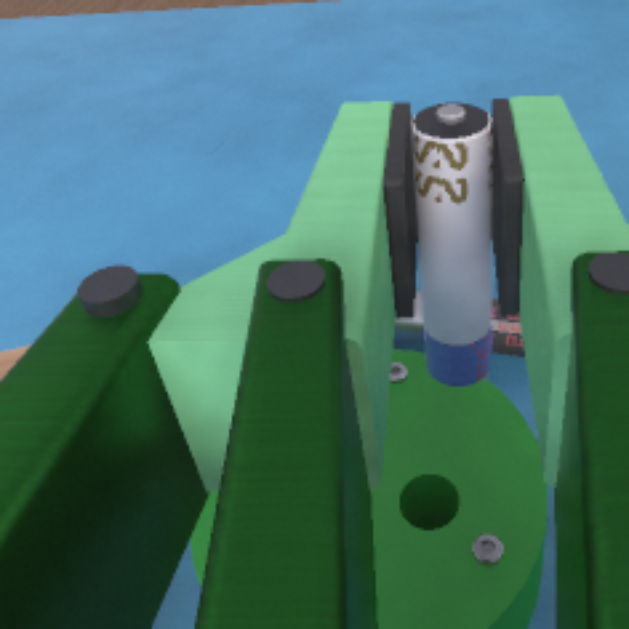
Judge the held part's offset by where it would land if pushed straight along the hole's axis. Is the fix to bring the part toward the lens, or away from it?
Toward the lens, 4.7 mm.

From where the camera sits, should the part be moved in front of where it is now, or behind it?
in front

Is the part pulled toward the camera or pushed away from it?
pushed

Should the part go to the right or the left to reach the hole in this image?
The left

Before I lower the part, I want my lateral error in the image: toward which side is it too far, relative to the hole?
The right.
